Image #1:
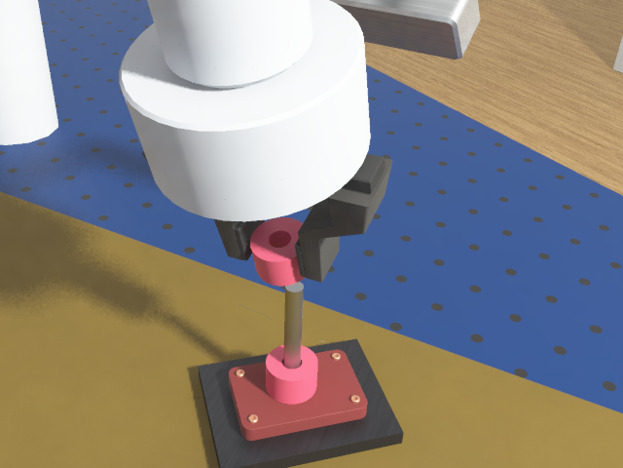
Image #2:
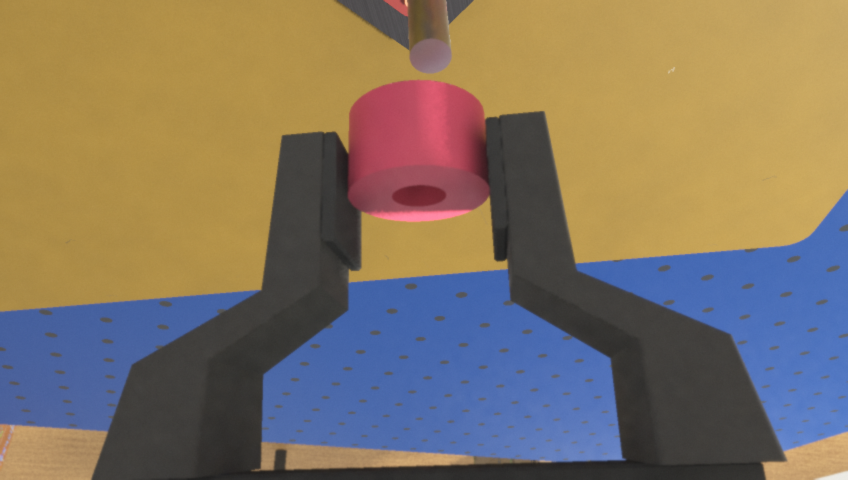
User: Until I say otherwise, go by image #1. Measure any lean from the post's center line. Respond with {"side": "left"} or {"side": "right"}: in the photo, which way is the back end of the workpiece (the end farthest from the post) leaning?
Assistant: {"side": "left"}

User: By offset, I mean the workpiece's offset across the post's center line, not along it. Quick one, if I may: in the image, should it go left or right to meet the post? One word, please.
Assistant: right

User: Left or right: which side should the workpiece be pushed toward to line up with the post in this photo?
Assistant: right

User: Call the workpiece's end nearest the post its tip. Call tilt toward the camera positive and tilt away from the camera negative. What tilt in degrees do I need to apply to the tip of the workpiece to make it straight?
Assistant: +13°

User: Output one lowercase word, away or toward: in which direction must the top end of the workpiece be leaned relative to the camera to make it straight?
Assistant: away

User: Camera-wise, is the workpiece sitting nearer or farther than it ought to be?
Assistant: nearer

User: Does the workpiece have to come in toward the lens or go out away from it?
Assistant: out
